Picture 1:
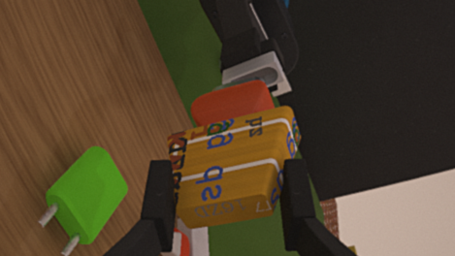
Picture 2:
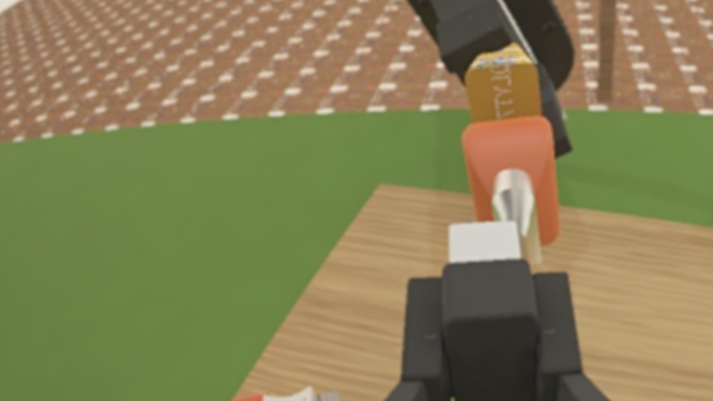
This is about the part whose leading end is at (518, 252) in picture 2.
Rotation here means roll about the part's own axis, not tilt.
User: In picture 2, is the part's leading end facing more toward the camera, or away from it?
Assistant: toward
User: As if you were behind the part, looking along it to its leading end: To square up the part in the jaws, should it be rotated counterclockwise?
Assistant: no
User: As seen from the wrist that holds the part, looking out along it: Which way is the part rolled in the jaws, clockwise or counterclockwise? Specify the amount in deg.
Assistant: counterclockwise, 20°
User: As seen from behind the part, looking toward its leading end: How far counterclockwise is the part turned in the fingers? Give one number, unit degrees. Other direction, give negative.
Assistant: +20
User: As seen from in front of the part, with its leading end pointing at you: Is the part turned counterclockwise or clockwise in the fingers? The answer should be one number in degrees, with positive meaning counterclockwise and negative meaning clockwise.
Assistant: -20
